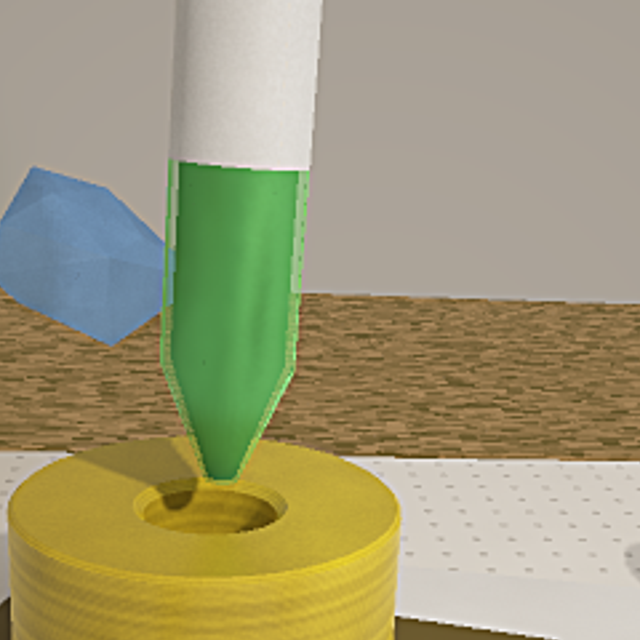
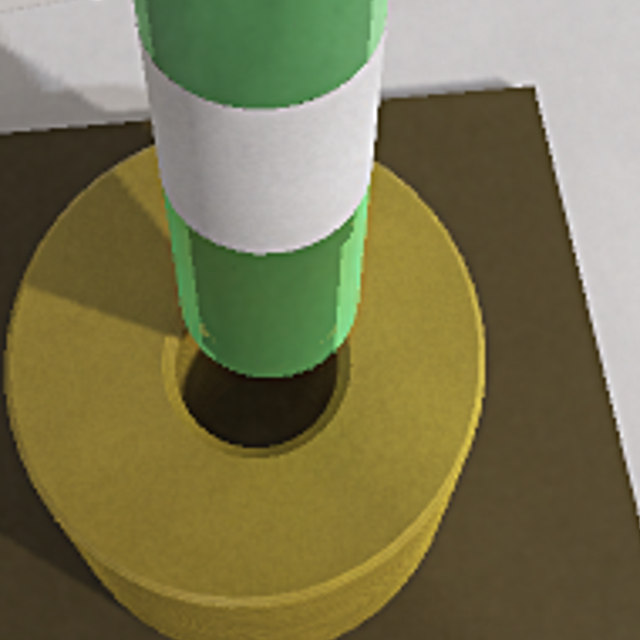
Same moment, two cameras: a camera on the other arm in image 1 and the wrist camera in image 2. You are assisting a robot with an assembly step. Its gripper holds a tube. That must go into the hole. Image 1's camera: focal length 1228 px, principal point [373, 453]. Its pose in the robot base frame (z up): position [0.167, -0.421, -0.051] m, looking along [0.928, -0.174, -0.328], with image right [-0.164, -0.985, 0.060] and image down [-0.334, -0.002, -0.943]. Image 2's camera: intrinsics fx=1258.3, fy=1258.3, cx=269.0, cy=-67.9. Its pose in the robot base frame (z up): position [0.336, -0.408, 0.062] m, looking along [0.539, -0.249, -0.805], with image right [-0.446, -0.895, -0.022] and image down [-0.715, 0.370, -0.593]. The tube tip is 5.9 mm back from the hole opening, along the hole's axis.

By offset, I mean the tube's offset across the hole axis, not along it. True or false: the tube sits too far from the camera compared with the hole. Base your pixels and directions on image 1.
False

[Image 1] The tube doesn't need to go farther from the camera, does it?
Yes, it does.

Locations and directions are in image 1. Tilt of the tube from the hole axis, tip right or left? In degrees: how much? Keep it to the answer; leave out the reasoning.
Left, 2°

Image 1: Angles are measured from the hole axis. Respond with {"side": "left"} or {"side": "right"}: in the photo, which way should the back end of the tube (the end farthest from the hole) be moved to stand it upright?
{"side": "left"}

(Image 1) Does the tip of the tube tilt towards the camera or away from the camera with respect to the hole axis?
Towards

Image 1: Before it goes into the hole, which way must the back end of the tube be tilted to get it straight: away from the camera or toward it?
The back end must be tilted 3° toward the camera.
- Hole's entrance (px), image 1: [210, 504]
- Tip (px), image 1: [220, 480]
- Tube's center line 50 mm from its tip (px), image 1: [235, 225]
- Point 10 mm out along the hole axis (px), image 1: [211, 457]
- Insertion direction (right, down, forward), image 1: [-0.06, 0.94, 0.33]
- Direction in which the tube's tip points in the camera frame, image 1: [-0.09, 0.96, 0.27]
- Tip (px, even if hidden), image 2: [271, 352]
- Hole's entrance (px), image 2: [256, 358]
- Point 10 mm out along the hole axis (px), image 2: [254, 338]
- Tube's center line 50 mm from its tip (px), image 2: [266, 199]
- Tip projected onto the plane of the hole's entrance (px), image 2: [271, 364]
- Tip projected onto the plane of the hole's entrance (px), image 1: [220, 507]
